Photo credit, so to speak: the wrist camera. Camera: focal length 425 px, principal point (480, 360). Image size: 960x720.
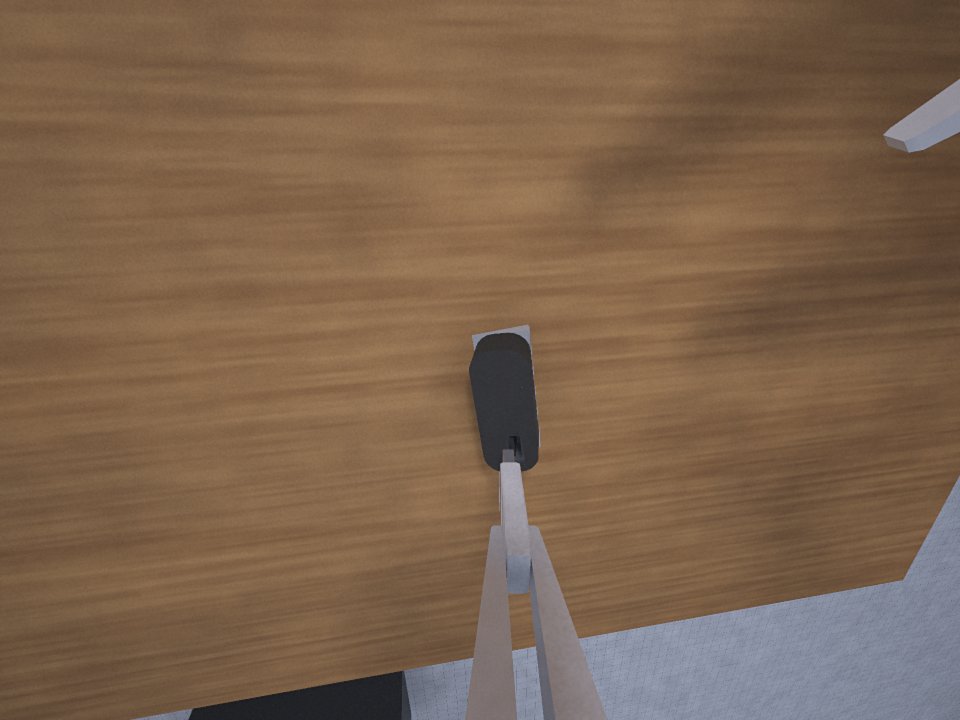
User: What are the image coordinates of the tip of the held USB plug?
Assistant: (507, 461)

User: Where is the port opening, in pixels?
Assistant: (515, 448)

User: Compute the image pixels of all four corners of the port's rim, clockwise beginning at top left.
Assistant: (507, 436), (519, 435), (522, 460), (510, 460)

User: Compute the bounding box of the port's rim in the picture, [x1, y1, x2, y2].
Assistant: [507, 435, 522, 460]

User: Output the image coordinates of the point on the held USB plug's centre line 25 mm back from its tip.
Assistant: (511, 504)

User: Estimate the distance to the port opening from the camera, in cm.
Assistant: 18.2 cm

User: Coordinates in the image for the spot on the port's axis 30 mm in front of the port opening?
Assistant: (510, 500)

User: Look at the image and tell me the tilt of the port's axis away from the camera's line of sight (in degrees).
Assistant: 38

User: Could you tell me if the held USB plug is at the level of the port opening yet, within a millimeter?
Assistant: No

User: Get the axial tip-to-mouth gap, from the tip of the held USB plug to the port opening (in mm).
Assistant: 7.7

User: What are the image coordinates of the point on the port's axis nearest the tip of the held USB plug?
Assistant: (513, 460)

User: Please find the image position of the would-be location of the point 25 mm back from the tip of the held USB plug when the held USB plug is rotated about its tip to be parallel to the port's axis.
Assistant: (502, 507)

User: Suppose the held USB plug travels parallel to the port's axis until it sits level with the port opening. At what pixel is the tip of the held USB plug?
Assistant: (508, 449)

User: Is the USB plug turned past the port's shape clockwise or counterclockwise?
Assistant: clockwise

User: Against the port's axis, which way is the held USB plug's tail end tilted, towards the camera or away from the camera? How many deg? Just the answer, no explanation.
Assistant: 4° towards

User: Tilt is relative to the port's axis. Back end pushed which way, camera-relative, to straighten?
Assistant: Away from the camera.

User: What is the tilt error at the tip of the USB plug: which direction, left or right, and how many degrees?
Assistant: Left, 7°

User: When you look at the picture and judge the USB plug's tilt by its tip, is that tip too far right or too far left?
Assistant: The tip is too far left.

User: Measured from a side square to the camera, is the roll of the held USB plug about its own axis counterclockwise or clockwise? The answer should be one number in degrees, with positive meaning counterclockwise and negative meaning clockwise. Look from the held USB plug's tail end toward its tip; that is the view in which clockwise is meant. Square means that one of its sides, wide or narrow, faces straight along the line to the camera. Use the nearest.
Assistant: -6

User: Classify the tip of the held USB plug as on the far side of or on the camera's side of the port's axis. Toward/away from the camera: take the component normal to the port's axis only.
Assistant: Far side

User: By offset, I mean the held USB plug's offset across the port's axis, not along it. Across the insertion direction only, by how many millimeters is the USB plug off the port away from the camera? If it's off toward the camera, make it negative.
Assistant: +1.0 mm

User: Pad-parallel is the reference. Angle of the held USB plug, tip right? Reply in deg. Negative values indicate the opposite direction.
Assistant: 0

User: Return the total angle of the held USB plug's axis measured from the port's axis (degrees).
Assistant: 8
